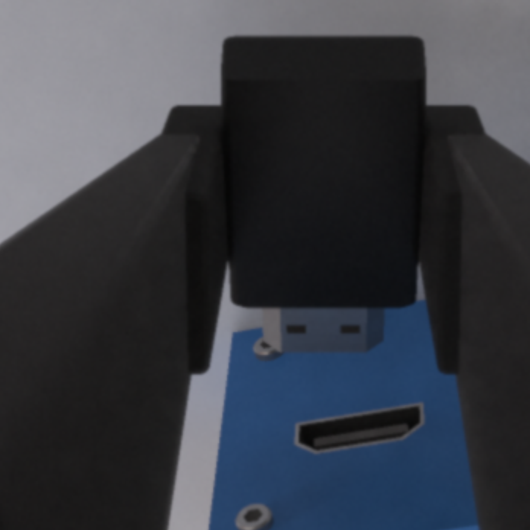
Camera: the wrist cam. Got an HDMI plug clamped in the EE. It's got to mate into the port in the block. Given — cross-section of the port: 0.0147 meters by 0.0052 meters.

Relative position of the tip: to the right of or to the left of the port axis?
Left

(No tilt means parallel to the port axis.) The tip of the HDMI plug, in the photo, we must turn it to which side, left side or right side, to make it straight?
right

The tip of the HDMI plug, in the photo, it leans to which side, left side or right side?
left

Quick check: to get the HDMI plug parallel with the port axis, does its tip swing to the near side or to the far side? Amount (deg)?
14° to the near side

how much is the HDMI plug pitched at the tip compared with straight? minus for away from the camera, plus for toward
-14°

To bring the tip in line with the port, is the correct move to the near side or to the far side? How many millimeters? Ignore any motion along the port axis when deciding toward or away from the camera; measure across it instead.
3.3 mm to the near side

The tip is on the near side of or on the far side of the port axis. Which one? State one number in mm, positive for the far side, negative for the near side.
3.3

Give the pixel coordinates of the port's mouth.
[359, 429]

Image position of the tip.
[323, 339]

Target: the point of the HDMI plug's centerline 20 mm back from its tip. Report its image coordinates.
[323, 216]

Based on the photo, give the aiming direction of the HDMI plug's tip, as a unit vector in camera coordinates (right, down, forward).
[0.00, 0.78, 0.63]

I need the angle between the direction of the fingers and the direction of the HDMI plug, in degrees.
63

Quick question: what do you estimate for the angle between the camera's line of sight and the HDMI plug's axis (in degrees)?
41

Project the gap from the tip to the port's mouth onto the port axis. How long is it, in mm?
11.5 mm

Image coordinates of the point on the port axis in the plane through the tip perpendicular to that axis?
[338, 352]

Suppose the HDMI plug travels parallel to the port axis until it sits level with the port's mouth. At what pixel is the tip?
[344, 415]

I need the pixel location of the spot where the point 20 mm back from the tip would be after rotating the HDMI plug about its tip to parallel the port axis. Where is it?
[284, 196]

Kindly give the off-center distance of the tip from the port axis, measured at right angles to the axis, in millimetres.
3.5
